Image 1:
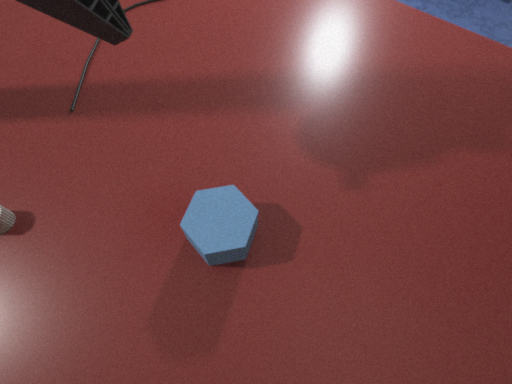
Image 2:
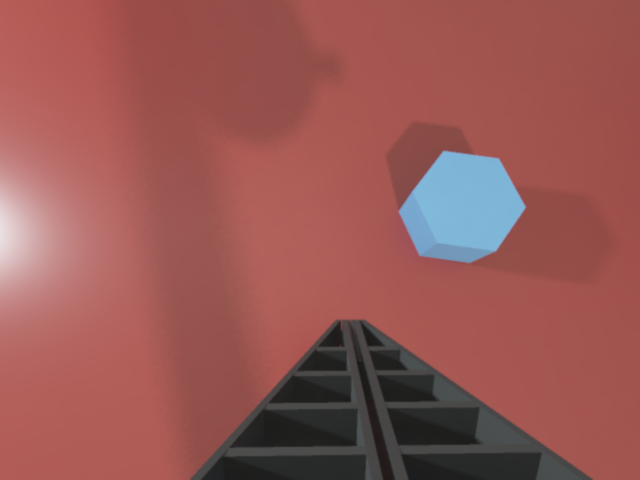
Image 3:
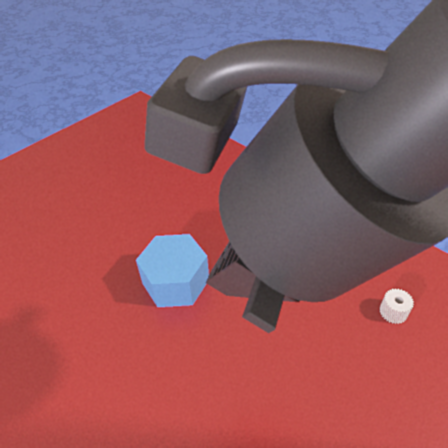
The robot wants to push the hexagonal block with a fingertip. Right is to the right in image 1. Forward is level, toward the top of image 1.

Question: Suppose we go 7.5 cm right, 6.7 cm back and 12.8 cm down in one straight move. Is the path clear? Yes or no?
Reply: No
